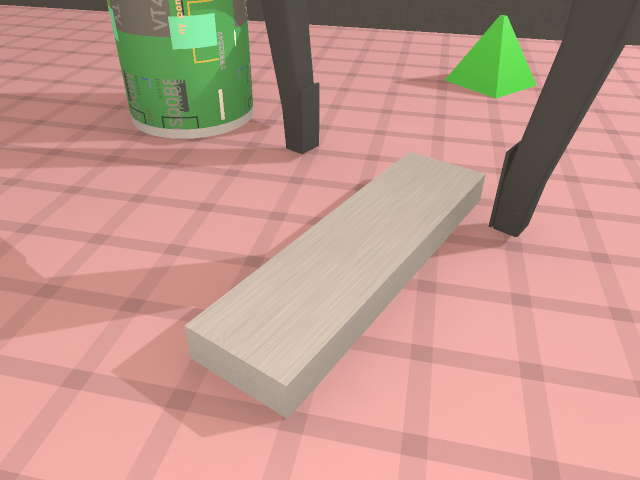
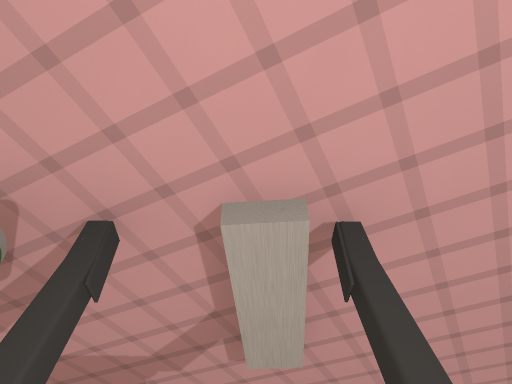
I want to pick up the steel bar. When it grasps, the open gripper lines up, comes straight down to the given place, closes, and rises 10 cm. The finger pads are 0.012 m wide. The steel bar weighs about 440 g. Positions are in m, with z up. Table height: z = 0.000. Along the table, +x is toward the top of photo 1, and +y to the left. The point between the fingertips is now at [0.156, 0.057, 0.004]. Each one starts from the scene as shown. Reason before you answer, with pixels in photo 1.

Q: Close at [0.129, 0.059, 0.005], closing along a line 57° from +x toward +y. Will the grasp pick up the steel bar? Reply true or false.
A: Open fingertips: [299, 180] and [518, 253]
Their height above the table: 0.005 m
Way in: clear.
The fingers overlap it by 0.008 m from their tips.
Width at the pads: 0.033 m
Once gripped, the pads press on it head-on.
Weight: about 440 g
Center of mass: [364, 249], 0.029 m horizontally from the middle of where it's gripped
The pads can hold that.
Answer: true

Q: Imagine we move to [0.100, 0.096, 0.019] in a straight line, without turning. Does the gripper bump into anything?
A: Path of the gripper's tip: [393, 181] to [295, 225]
Height above the table: 0.004 m to 0.019 m
Nothing is in the way.
Answer: No.

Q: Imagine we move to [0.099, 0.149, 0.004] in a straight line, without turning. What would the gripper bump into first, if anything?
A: Path of the gripper's tip: [393, 181] to [140, 260]
Height above the table: 0.004 m to 0.004 m
After 0.028 m, a finger hits the steel bar at [434, 228].
Answer: The steel bar
